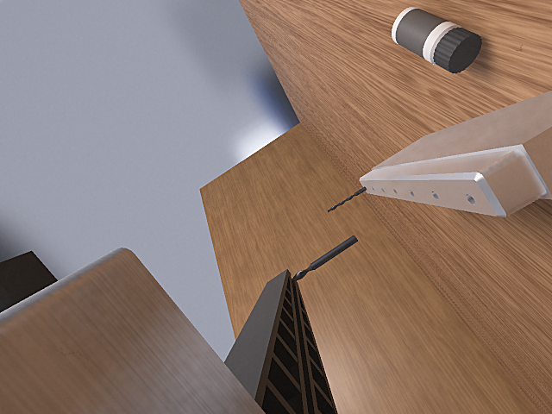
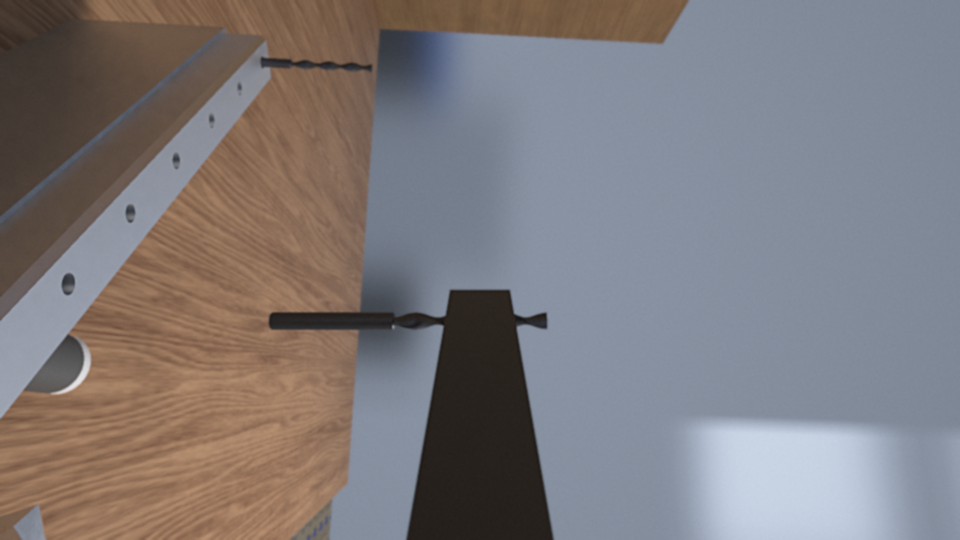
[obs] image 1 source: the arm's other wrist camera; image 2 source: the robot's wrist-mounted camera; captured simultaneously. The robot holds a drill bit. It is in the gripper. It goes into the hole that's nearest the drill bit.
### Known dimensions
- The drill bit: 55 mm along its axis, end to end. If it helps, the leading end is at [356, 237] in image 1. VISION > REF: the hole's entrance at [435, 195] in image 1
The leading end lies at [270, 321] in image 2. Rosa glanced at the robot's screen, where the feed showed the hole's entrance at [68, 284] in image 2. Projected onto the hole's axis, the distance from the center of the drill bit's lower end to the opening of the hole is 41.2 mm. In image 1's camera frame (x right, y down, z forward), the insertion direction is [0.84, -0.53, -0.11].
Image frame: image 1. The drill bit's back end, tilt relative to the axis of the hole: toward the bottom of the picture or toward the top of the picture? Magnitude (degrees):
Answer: Down, 3°
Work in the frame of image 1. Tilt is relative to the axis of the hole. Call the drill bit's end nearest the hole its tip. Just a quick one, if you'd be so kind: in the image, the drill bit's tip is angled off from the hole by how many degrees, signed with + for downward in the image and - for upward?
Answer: -3°
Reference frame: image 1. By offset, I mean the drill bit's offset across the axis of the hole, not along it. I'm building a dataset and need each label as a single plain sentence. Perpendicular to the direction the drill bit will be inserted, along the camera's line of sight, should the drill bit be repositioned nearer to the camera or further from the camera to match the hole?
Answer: It should be repositioned further from the camera.
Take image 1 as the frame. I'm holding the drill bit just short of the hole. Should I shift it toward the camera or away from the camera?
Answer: I should shift it away from the camera.
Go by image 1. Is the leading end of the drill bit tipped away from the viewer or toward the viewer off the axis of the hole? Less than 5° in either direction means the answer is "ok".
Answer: ok
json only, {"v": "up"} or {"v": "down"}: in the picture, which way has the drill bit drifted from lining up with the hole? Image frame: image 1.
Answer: {"v": "up"}
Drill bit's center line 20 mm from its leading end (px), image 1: [320, 261]
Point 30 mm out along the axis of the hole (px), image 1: [378, 229]
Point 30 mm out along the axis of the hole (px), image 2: [219, 290]
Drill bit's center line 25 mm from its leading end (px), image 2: [395, 321]
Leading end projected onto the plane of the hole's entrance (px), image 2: [60, 312]
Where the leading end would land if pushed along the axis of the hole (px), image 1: [436, 190]
